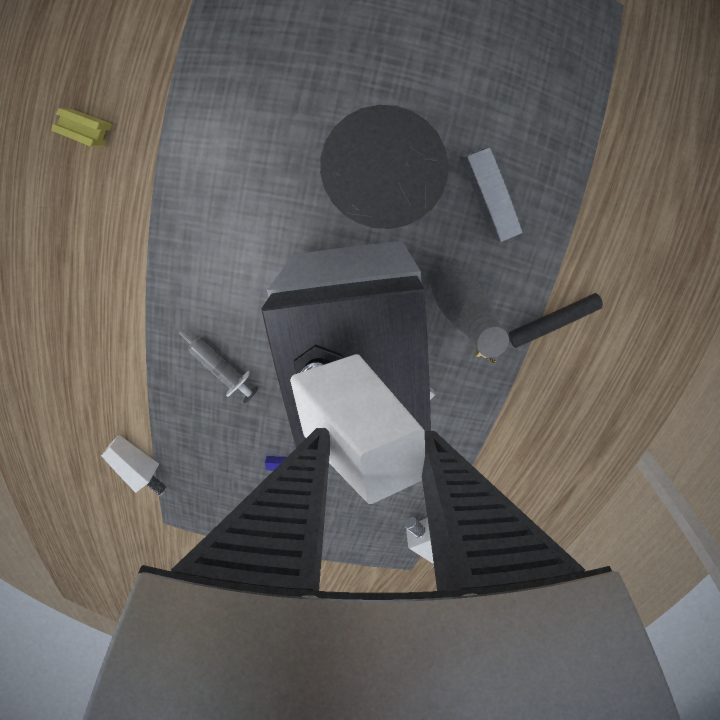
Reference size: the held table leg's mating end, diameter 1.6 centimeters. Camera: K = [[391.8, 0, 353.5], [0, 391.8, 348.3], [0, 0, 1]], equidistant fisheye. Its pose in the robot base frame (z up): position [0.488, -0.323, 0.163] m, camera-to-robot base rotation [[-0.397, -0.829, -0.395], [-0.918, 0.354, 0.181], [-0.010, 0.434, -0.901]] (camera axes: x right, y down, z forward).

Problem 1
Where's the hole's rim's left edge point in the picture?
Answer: (303, 369)
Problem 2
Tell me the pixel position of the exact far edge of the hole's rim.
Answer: (317, 385)
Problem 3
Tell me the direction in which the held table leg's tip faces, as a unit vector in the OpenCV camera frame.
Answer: [-0.43, -0.33, 0.84]
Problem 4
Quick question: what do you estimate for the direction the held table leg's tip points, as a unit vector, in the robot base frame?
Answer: [0.11, 0.43, -0.90]
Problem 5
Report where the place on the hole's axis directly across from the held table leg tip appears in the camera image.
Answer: (319, 375)
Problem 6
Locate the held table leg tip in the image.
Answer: (313, 376)
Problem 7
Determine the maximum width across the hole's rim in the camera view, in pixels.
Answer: 32 px
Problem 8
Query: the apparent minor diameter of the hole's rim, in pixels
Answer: 28 px
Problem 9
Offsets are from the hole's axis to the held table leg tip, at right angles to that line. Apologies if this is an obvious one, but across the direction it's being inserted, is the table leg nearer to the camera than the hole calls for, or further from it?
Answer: further
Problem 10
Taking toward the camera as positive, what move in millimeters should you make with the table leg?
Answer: 0.9 mm
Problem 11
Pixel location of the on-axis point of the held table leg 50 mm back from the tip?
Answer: (357, 425)
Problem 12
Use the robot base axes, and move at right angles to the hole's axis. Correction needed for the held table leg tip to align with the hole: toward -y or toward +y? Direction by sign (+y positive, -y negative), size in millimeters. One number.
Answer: -2.7
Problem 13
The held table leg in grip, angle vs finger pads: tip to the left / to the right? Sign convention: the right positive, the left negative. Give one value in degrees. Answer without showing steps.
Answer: -26
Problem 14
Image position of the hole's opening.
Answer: (319, 372)
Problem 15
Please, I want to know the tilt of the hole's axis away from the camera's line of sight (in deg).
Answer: 30°
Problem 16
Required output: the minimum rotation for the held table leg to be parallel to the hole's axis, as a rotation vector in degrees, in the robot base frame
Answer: [-25, 7, 0]
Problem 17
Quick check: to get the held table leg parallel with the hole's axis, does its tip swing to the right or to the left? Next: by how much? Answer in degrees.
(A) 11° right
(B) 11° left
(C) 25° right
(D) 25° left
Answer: C
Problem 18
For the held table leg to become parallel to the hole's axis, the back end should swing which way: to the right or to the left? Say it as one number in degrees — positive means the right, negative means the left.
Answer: -25
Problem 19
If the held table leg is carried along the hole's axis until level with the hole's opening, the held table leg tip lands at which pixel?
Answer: (314, 373)
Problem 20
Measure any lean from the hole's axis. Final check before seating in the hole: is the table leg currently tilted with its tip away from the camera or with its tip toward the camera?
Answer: It is tilted with its tip 10° away from the camera.
